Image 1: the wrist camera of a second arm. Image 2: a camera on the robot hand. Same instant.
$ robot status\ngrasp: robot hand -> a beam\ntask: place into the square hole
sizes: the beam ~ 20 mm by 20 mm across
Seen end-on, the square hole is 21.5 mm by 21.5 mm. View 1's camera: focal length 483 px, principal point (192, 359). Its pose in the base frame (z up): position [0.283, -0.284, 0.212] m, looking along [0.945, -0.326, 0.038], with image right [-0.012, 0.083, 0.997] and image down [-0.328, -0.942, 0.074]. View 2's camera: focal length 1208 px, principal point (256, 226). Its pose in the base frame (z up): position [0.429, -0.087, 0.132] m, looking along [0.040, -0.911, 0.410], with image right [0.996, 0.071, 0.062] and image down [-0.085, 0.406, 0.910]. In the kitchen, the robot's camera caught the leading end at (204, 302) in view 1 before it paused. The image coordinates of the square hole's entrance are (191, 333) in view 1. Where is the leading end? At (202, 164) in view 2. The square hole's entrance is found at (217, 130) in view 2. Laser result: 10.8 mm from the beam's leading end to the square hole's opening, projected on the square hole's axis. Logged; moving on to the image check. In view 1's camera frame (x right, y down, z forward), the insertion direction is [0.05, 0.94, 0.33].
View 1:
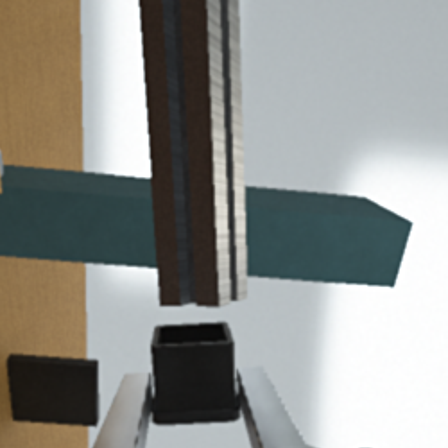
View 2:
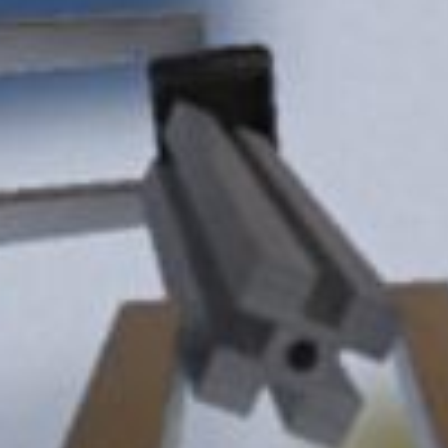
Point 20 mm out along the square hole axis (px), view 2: (221, 152)
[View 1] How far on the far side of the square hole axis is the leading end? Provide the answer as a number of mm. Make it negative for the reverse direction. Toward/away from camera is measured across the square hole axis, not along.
-3.7
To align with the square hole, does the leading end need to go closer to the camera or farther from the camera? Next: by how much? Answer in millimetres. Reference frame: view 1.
Farther, 3.7 mm
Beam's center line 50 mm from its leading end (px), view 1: (195, 125)
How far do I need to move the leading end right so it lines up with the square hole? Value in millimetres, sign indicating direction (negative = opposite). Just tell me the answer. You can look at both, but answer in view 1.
-4.4
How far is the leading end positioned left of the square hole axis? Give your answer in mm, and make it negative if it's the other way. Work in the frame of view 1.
-4.4
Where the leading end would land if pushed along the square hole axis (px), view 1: (205, 335)
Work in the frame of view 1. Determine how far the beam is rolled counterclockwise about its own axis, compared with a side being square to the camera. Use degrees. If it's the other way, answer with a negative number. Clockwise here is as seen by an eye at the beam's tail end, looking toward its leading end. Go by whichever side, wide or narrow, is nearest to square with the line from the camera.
-28
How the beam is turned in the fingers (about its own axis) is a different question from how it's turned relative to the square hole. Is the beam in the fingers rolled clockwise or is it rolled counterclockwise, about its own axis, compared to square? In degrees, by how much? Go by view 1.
Clockwise, 30°
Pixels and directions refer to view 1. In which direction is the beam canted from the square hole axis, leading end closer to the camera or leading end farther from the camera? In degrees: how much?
Closer, 6°
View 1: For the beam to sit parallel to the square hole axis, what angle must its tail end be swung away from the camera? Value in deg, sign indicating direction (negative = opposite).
-6
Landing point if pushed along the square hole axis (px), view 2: (201, 152)
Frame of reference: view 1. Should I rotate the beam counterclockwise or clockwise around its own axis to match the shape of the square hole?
Counterclockwise
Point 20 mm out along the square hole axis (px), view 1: (188, 270)
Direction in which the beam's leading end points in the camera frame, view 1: [0.05, 0.97, 0.24]
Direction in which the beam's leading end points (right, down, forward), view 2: [-0.16, -0.27, 0.95]
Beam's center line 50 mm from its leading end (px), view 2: (238, 232)
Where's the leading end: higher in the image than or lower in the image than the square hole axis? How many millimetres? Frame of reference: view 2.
Lower, 4.7 mm
